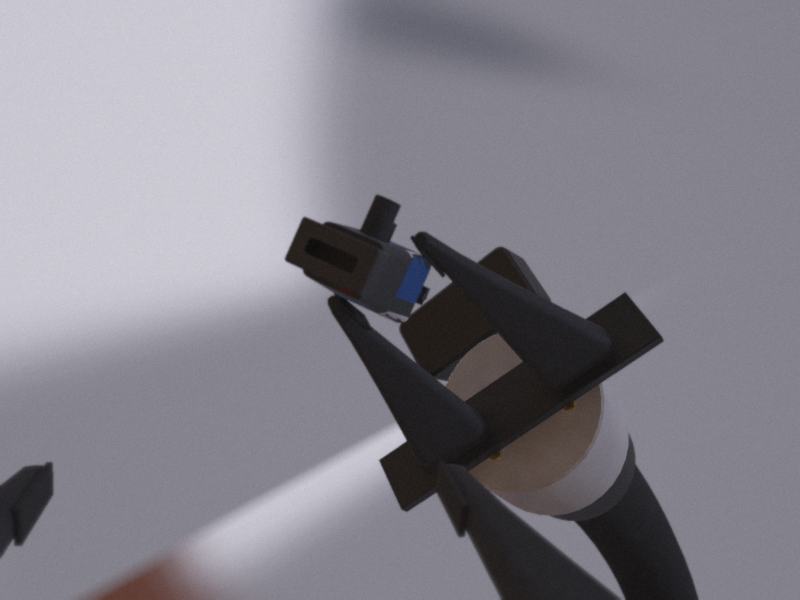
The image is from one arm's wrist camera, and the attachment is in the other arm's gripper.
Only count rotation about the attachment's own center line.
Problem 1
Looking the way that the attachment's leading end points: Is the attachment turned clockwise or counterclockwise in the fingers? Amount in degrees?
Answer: clockwise, 31°
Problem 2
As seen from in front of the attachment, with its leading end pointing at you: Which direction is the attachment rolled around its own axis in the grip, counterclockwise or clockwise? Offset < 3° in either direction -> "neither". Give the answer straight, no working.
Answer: counterclockwise
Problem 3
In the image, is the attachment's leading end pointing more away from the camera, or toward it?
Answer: toward
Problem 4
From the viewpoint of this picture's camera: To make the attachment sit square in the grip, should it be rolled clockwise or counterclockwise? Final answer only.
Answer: clockwise
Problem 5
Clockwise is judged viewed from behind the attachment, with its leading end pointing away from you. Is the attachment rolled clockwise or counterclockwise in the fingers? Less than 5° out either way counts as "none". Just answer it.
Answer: clockwise
